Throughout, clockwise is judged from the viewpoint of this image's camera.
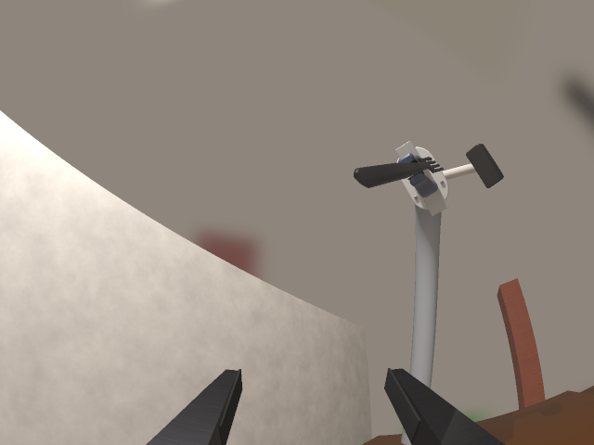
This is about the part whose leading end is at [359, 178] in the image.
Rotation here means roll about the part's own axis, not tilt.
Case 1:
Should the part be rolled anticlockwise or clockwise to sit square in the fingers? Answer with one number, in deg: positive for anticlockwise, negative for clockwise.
-19
